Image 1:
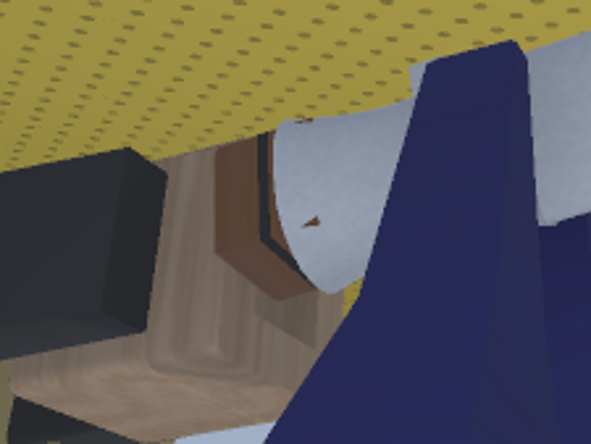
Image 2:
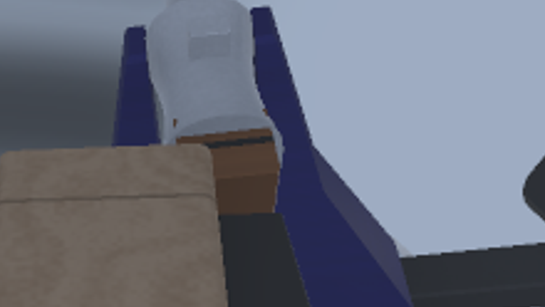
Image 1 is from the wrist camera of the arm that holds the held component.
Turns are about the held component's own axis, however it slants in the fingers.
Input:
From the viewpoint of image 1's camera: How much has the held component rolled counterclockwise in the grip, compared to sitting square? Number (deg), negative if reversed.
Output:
5
